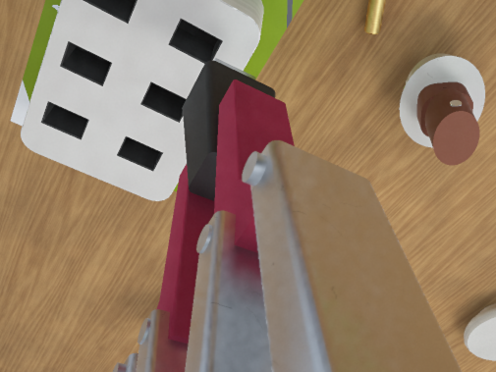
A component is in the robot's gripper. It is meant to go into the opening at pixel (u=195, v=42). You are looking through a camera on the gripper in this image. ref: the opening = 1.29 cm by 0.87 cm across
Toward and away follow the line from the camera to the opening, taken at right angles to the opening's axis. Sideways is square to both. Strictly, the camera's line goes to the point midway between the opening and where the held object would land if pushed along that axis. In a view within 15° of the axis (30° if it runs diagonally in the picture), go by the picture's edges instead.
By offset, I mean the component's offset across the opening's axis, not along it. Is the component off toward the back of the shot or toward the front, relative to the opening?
Toward the back
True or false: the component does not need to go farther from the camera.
True
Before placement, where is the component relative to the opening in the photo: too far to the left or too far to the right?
It's too far to the right.
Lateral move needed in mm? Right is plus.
-12.2 mm
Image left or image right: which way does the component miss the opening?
Image right
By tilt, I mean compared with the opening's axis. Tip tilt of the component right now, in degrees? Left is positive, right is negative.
+5°
